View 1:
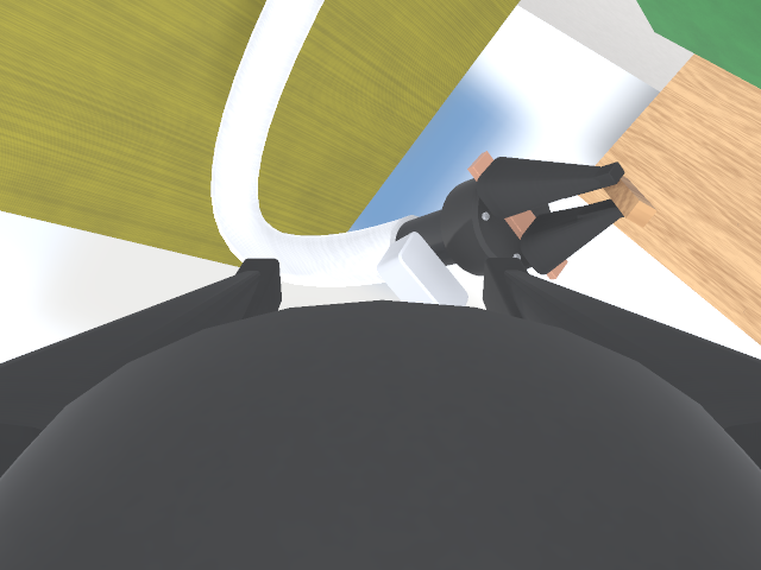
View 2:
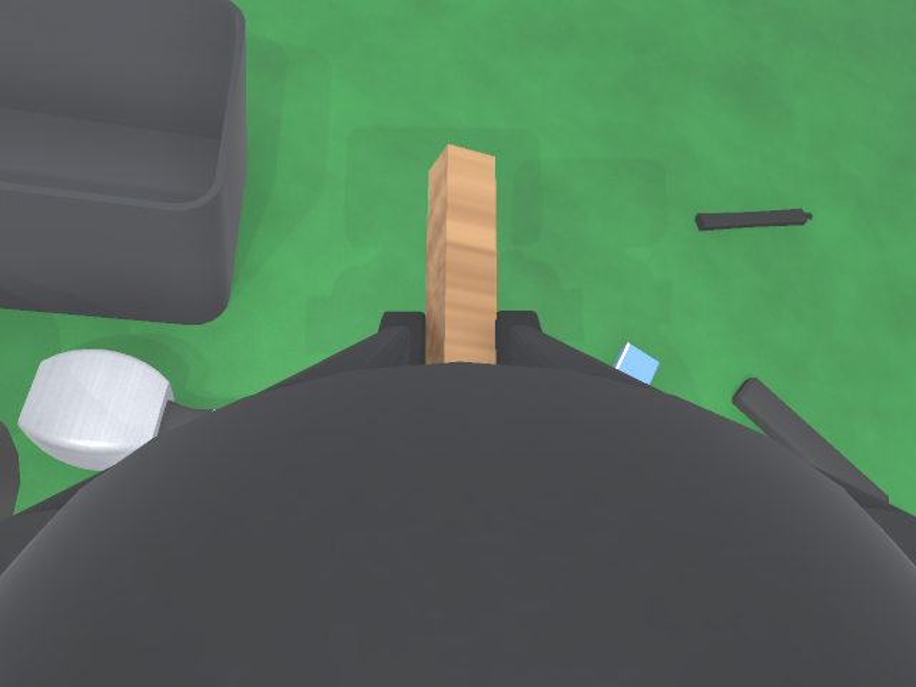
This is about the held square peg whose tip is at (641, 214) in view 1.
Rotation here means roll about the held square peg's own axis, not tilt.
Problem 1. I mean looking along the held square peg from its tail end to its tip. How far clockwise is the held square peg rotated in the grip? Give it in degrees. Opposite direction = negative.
24
